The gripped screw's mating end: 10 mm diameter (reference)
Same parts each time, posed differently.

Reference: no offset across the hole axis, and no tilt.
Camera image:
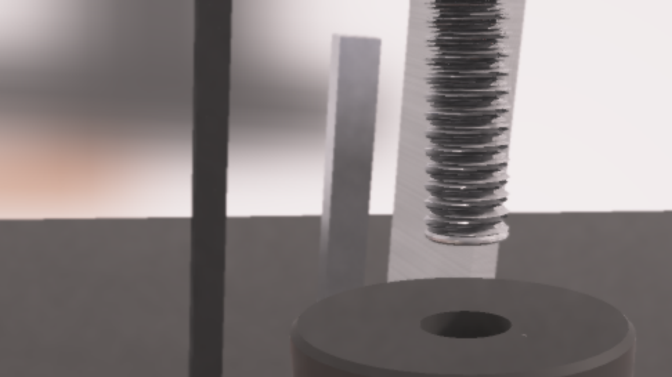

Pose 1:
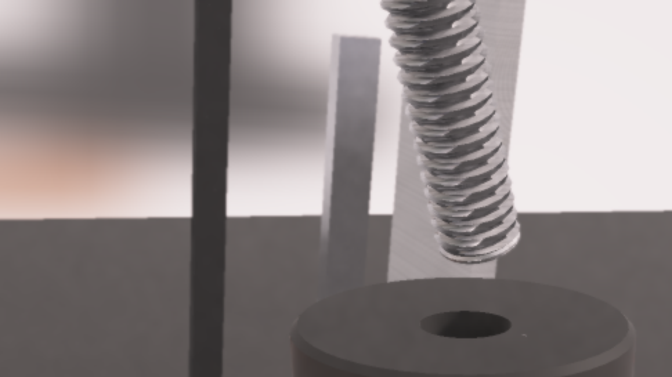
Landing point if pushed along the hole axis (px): [478, 321]

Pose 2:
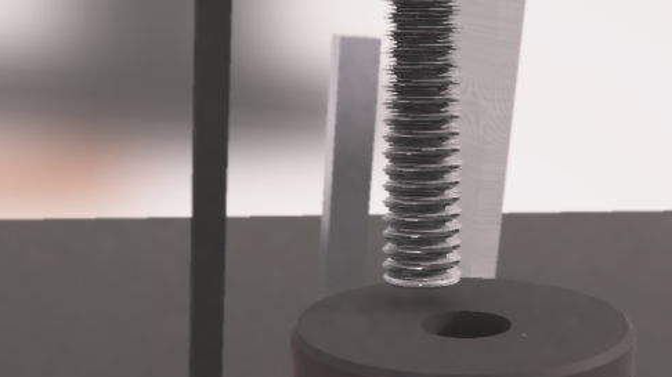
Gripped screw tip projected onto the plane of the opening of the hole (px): [421, 302]

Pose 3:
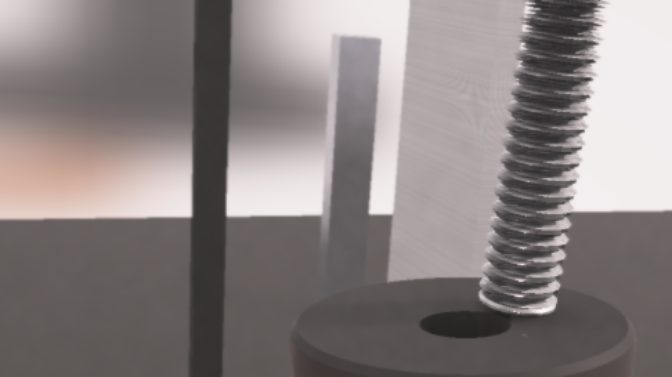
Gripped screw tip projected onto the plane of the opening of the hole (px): [516, 310]

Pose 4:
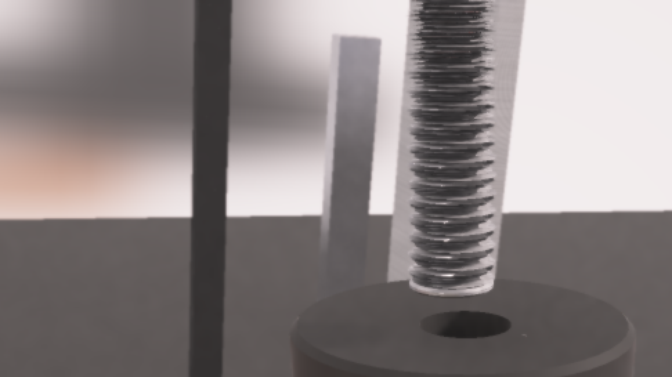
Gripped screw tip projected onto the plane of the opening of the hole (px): [451, 332]

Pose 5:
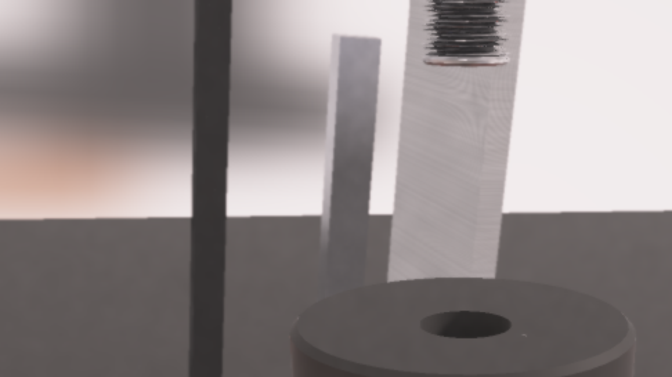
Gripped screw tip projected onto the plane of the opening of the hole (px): [463, 323]

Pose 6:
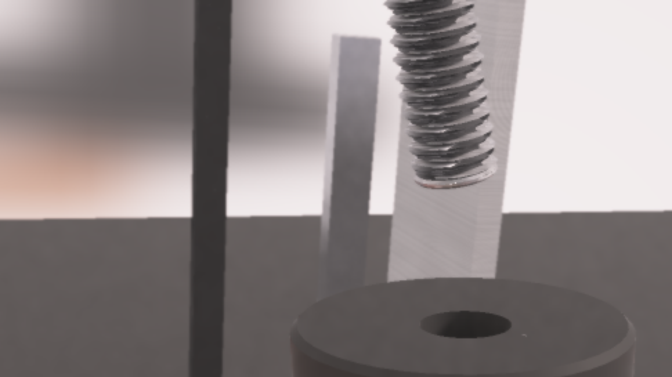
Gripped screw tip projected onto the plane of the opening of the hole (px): [455, 322]

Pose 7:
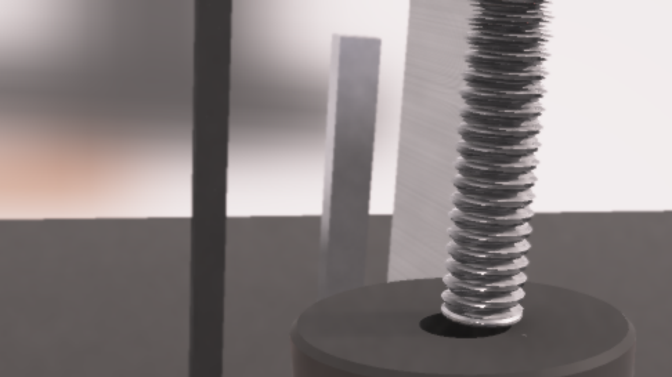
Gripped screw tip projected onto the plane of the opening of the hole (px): [481, 321]
